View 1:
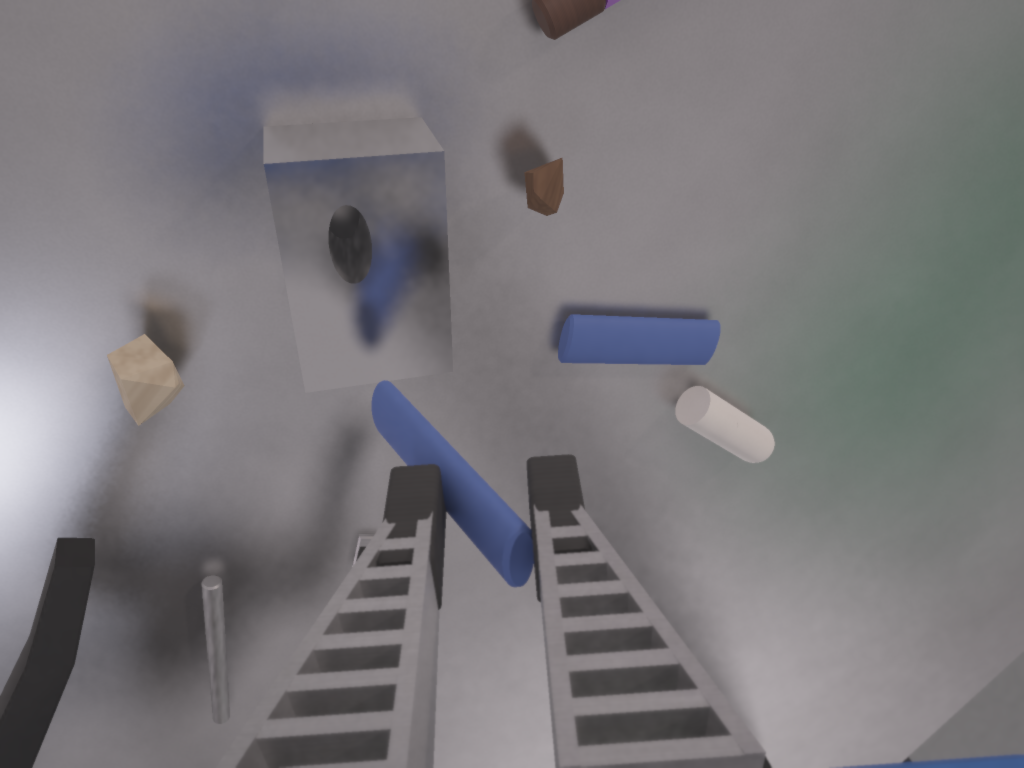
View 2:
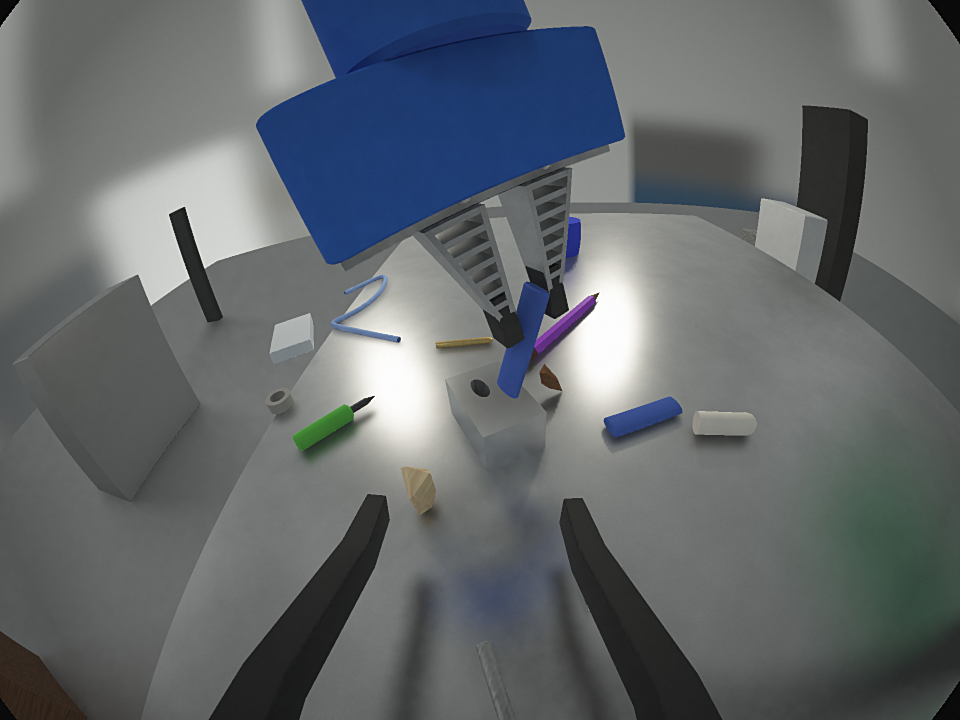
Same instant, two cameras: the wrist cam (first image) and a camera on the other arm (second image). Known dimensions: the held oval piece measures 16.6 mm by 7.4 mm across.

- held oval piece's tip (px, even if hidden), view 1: x=385, y=407
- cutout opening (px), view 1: x=350, y=245
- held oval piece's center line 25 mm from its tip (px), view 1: x=441, y=470
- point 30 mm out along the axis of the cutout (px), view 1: x=365, y=308
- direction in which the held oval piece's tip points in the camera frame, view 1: [-0.57, -0.49, 0.66]
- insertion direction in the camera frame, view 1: [-0.27, -0.55, 0.79]
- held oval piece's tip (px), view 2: x=506, y=390
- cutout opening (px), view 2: x=480, y=388
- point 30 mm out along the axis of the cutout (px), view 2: x=474, y=344
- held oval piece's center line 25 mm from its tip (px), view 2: x=520, y=344
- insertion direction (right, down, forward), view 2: [0.11, 0.82, 0.56]
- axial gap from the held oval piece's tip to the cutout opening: 19 mm
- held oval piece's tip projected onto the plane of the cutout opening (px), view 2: x=508, y=418
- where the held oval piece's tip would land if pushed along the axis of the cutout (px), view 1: x=375, y=363

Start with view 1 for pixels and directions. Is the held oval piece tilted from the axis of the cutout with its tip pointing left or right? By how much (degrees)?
19 degrees left

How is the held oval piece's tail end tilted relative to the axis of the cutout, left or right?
right

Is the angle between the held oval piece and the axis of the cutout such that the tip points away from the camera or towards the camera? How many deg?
4 degrees towards

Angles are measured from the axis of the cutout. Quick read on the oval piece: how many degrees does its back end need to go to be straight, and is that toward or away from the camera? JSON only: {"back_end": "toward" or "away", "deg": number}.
{"back_end": "toward", "deg": 4}

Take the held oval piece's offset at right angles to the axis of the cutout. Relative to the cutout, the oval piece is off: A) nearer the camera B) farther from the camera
B

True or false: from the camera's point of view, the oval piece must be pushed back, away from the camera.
False

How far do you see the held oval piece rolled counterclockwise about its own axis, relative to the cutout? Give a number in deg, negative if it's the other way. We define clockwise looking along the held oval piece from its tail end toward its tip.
4
